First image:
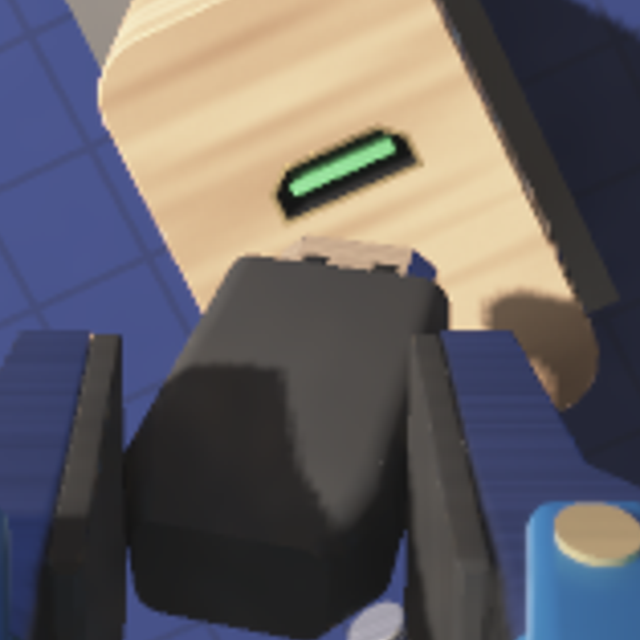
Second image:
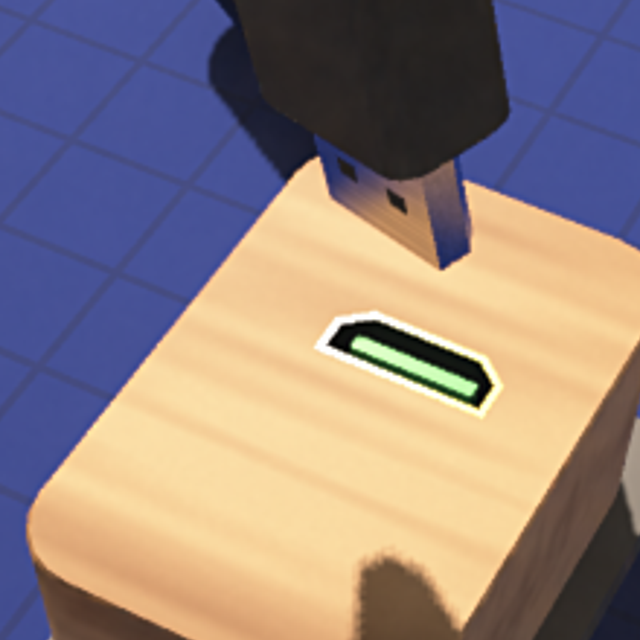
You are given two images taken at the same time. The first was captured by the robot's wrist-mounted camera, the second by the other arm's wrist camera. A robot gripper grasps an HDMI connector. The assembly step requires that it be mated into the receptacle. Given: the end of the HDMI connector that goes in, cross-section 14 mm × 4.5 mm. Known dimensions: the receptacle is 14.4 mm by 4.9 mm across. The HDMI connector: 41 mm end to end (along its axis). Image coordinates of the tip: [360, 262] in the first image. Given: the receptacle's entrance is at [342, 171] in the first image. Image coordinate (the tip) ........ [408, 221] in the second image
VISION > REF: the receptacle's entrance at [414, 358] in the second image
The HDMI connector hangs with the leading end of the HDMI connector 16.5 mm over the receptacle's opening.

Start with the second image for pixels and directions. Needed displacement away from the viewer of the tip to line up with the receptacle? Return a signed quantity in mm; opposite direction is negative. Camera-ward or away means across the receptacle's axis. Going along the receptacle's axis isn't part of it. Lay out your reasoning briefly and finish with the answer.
The second image: tip at [408, 221], receptacle at [414, 358]
The first image: tip at [360, 262], receptacle at [342, 171]
Let g be the gap along the axis, d the offset away from the second image's camera, and s the offset to the right in the second image
s ≈ -1.1 mm
In the second image it looks 9.7 mm out along the axis: 0.69 g + 0.72 d = 9.7
In the first image it looks 8.1 mm out along the axis: 0.35 g - 0.66 d - 0.67 s = 8.1
Solving: g = 16.5 mm, d = -2.4 mm
Answer: 2.4
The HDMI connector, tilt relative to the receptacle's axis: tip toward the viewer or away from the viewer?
Toward
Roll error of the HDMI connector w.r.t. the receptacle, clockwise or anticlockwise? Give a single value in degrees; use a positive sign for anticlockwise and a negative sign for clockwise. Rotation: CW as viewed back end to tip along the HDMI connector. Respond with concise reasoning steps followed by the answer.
Across its tip, its midline runs from [384, 236] to [432, 205]
Matched to the receptacle, that would run from [394, 240] to [422, 202]
So it's rolled about 26° clockwise
Answer: -26
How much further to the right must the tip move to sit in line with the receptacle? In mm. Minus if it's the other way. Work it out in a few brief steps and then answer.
Tip at [408, 221], receptacle at [414, 358]
Gap along the axis ≈ 16.5 mm
Pushed straight in, it lands at [399, 379]
Its miss has a component of 13.1 px to the left
Scale that way ≈ 12.15 px/mm
Offset = 13.1 / 12.15 = 1.1 mm
Answer: 1.1
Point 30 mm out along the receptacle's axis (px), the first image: [353, 305]
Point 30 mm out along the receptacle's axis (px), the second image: [435, 37]
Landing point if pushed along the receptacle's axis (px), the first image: [353, 193]
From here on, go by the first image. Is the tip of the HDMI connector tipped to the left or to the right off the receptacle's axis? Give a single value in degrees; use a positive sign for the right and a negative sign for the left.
15
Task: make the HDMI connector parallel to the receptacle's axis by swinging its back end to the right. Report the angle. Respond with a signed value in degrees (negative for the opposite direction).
15
